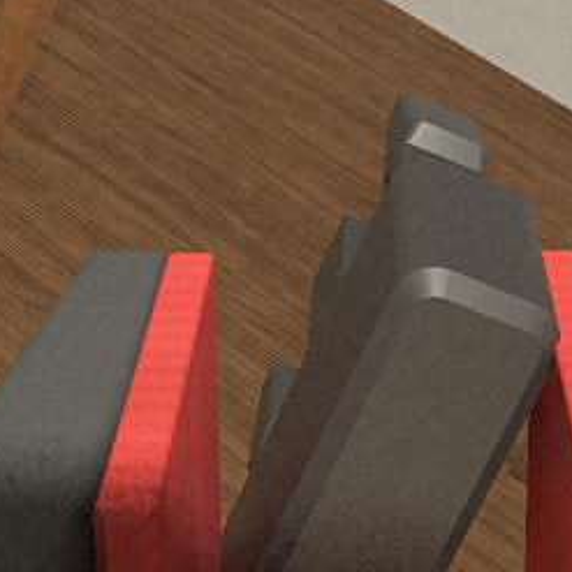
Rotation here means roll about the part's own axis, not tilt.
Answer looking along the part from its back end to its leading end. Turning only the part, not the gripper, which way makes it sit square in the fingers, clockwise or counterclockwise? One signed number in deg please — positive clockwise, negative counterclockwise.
-24
